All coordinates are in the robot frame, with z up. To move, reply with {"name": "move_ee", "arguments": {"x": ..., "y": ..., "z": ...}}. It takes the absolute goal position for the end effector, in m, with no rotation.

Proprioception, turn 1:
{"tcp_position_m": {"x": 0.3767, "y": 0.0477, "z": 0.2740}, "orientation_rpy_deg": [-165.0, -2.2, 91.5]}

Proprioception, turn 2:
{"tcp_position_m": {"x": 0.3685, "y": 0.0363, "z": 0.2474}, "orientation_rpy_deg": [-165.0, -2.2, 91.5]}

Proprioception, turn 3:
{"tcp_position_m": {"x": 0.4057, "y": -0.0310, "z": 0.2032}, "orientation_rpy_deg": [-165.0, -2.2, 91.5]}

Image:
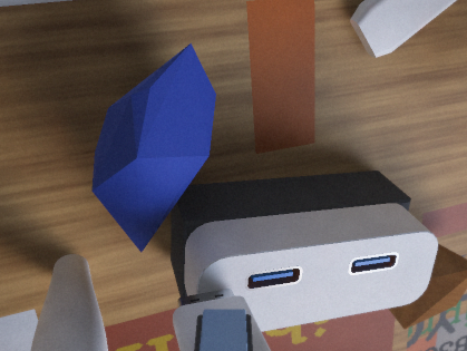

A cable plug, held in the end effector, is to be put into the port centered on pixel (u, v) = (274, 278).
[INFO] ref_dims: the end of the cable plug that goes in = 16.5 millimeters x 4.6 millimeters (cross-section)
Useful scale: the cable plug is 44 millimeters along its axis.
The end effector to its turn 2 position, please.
{"name": "move_ee", "arguments": {"x": 0.3685, "y": 0.0363, "z": 0.2474}}

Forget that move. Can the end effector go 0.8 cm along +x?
{"name": "move_ee", "arguments": {"x": 0.4137, "y": -0.0310, "z": 0.2032}}
